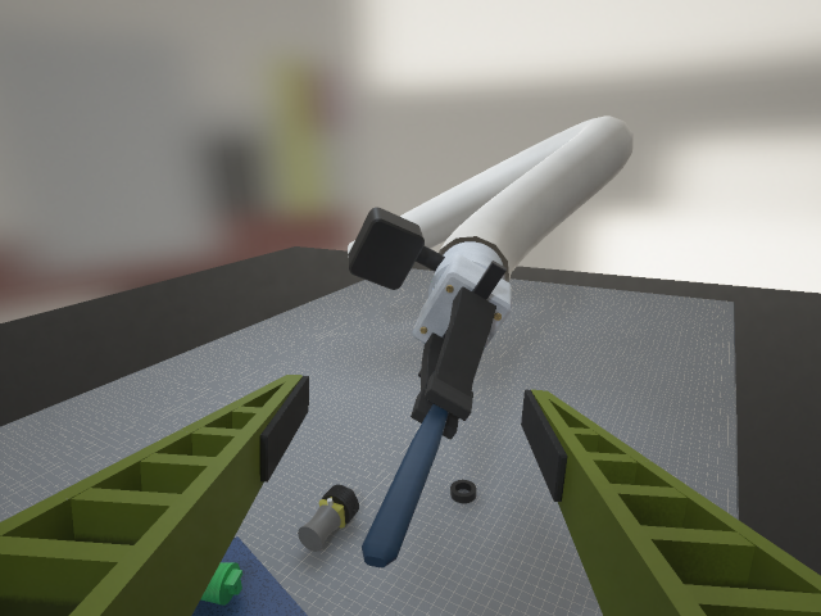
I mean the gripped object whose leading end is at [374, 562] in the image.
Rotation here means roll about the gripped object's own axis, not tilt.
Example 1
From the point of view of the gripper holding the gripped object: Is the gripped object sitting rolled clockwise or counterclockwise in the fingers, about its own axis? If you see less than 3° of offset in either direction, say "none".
Clockwise
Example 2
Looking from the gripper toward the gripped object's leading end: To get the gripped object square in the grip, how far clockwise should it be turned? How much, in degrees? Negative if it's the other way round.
-32
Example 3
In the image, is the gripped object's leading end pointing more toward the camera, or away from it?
Toward
